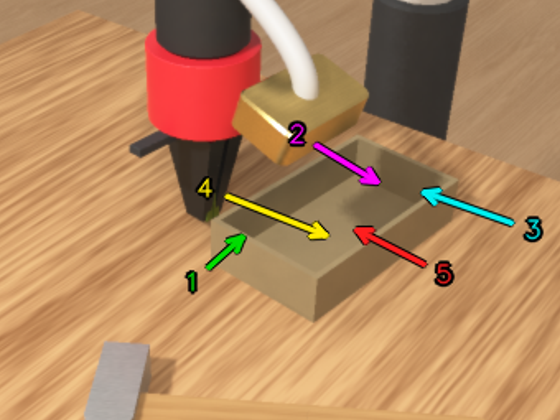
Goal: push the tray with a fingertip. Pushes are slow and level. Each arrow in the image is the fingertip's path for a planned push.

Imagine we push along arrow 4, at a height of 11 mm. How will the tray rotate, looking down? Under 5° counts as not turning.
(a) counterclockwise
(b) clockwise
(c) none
a
